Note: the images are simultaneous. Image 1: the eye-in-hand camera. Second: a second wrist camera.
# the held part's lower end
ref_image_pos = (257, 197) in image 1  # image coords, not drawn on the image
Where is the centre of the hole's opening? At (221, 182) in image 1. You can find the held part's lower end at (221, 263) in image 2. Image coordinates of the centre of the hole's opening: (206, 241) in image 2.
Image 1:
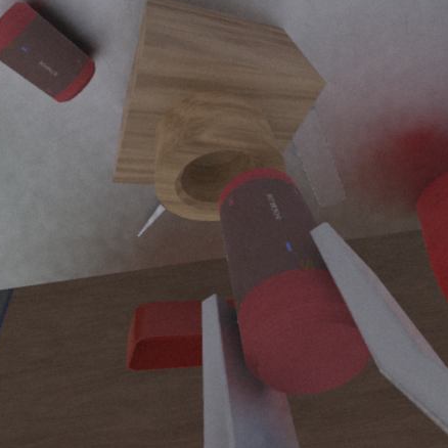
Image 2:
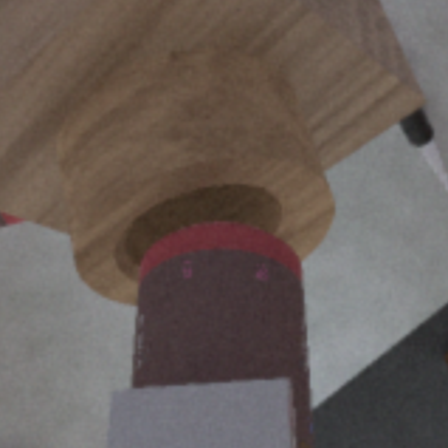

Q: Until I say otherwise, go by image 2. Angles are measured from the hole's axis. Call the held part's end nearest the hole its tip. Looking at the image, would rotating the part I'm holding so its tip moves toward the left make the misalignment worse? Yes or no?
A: No

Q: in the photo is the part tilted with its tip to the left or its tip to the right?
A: right

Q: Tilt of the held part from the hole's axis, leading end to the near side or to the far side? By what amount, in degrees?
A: Far side, 7°

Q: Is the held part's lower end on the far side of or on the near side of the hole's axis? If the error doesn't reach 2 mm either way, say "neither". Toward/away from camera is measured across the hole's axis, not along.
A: Near side

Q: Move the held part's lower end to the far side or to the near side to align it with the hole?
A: Far side
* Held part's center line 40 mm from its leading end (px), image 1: (311, 352)
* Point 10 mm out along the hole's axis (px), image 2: (220, 293)
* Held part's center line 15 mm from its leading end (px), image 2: (220, 351)
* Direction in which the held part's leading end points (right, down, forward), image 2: [0.01, -0.80, 0.59]
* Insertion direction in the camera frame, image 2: [-0.22, -0.83, 0.51]
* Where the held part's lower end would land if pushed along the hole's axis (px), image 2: (205, 206)
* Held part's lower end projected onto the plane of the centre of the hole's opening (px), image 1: (248, 169)
